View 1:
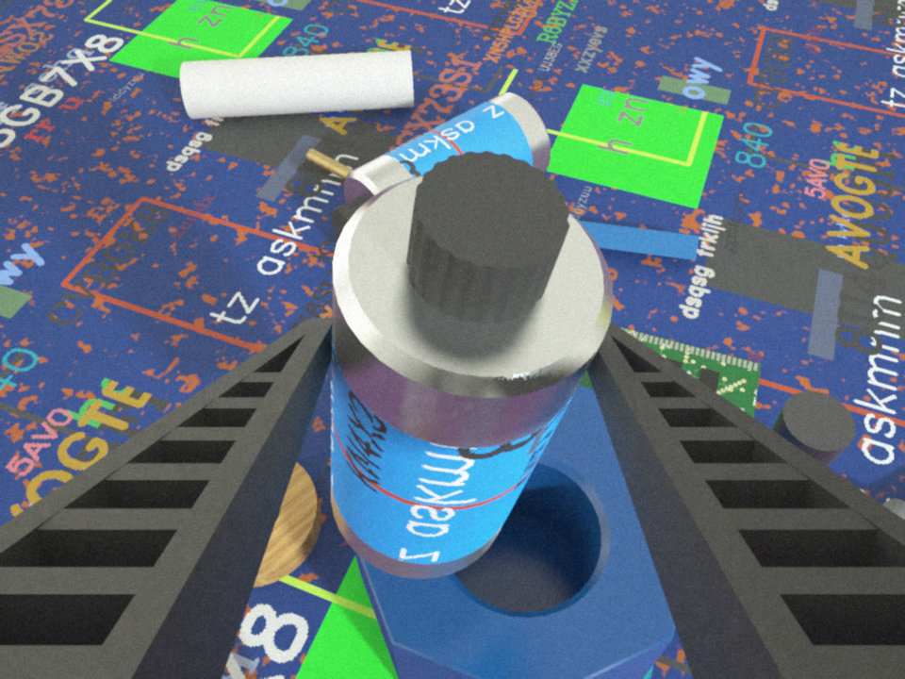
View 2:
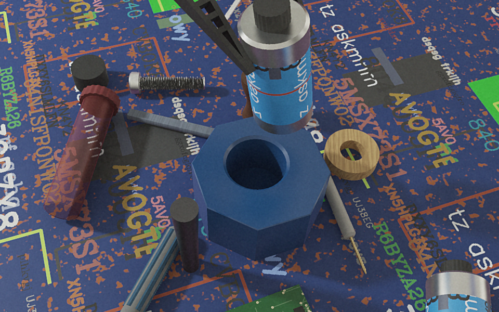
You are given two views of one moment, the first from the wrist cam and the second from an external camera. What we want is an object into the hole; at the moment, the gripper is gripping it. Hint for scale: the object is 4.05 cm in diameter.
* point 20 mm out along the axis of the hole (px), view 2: (257, 145)
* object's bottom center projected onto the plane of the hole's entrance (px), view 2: (279, 138)
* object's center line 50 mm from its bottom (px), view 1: (446, 387)
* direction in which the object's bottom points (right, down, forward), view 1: [-0.14, 0.55, 0.83]
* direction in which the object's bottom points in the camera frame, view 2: [0.11, 0.53, 0.84]
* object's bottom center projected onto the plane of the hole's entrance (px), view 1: (423, 545)
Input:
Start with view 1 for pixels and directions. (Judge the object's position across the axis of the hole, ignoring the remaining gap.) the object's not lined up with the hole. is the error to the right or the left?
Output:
to the left
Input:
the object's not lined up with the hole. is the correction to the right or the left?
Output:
to the right
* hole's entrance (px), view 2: (256, 162)
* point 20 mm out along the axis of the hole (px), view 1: (527, 495)
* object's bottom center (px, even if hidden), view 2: (282, 111)
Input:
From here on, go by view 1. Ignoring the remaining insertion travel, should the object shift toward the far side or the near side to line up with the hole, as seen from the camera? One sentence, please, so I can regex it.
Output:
It should shift toward the far side.
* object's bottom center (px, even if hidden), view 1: (419, 493)
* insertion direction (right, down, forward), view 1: [0.00, 0.61, 0.80]
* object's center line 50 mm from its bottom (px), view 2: (277, 62)
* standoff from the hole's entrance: 30.9 mm
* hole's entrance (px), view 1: (521, 528)
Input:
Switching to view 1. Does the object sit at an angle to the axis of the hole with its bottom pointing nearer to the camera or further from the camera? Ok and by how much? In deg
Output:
further, 3°
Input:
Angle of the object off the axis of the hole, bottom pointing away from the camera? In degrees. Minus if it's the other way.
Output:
3
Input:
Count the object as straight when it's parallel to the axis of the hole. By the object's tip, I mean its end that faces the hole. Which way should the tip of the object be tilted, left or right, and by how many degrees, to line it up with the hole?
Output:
Right, 8 degrees
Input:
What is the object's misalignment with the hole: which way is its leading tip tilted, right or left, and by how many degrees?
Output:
Left, 8 degrees
